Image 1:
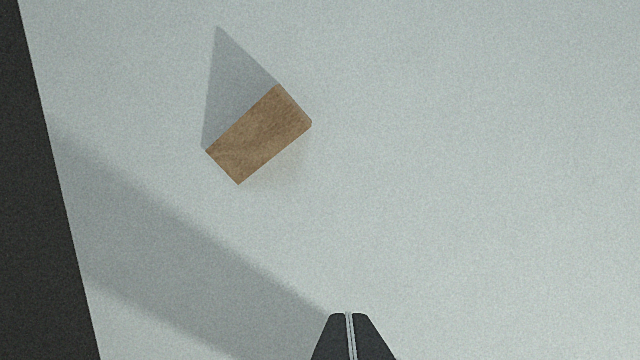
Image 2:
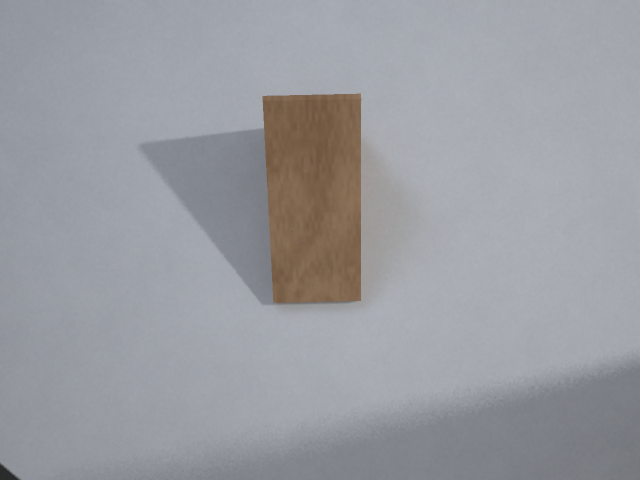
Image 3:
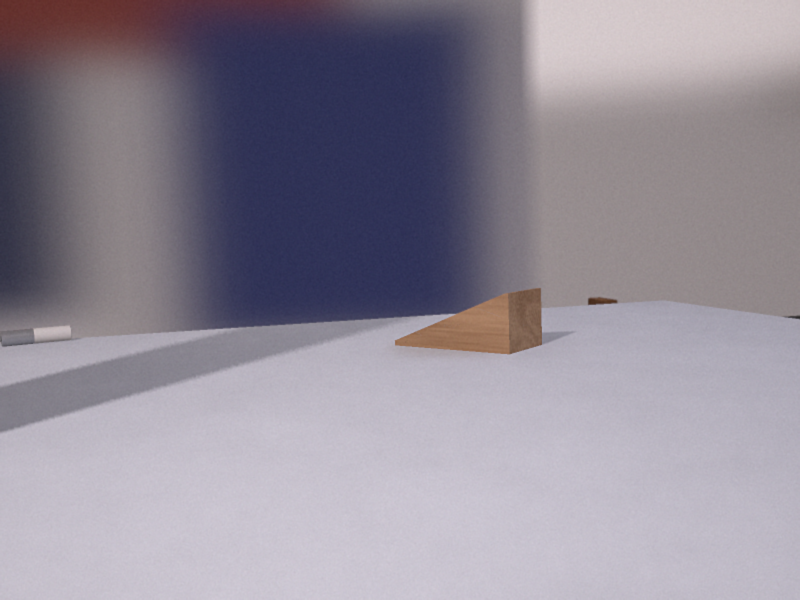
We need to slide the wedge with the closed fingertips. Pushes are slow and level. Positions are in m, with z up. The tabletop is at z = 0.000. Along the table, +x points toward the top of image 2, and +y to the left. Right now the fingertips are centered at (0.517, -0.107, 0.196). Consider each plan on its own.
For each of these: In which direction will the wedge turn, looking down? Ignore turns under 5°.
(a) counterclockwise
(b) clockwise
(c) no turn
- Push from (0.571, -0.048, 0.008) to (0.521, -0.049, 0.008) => c
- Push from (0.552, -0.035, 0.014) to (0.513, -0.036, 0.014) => a
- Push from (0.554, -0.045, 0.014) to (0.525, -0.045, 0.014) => c
